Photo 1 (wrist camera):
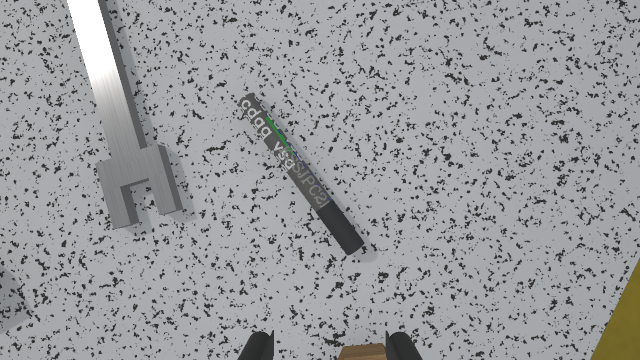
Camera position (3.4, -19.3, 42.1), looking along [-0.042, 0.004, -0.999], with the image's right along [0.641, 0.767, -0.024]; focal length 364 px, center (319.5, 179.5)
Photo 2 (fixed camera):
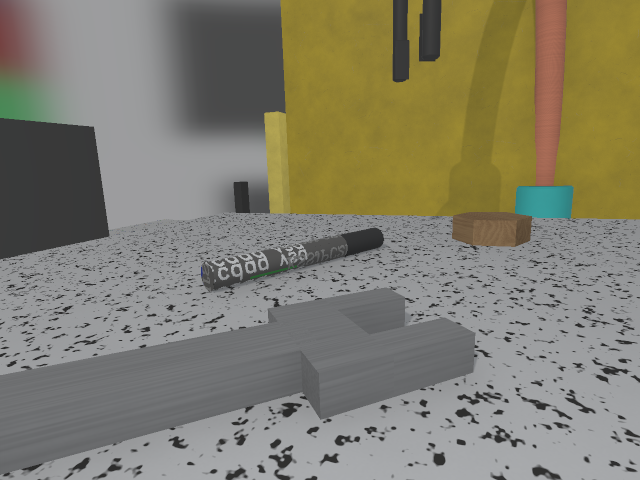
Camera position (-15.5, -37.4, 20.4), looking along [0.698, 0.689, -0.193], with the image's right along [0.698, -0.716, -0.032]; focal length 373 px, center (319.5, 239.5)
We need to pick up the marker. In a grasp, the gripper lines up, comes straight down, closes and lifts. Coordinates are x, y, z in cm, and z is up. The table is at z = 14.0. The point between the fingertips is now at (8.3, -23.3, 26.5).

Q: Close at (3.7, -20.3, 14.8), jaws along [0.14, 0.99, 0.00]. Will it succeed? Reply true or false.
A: true
